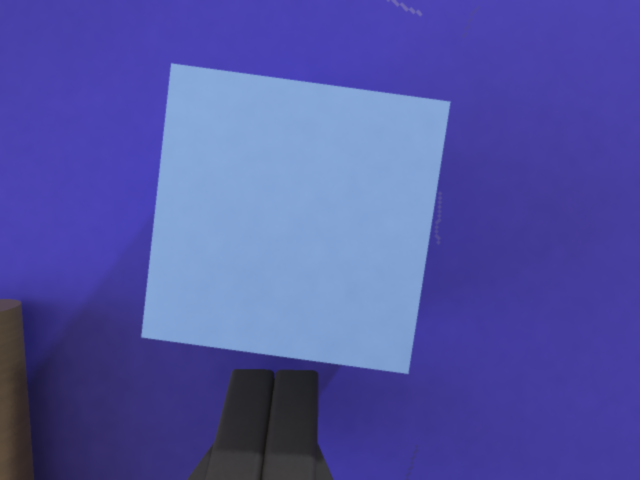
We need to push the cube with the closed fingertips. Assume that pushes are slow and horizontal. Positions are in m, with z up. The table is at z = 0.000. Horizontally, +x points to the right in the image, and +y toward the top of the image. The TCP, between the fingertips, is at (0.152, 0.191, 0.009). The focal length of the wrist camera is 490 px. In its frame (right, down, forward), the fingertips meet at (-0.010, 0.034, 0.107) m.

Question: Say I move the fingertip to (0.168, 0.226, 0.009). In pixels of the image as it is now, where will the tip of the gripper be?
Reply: (352, 237)

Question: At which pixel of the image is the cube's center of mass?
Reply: (299, 217)

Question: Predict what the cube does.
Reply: It slides, and turns counterclockwise by about 15° (seen from above).

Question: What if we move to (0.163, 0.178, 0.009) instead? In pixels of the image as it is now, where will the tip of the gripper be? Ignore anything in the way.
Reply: (328, 458)

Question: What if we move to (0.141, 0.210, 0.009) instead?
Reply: (227, 312)

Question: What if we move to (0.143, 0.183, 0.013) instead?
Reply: (231, 443)

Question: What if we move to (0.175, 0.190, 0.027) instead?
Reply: (396, 444)
